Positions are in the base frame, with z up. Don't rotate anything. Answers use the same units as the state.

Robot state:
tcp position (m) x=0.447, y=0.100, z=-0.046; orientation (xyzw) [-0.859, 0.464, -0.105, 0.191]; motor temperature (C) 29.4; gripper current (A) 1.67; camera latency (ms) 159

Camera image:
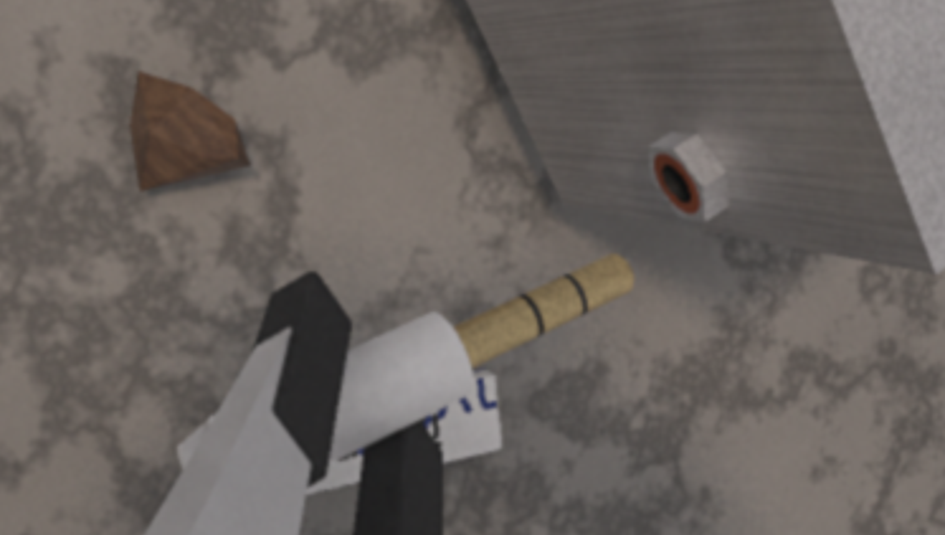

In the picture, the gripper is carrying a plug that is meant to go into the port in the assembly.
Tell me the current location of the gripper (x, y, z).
x=0.447, y=0.100, z=-0.046
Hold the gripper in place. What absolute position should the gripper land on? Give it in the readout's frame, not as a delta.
x=0.447, y=0.100, z=-0.046
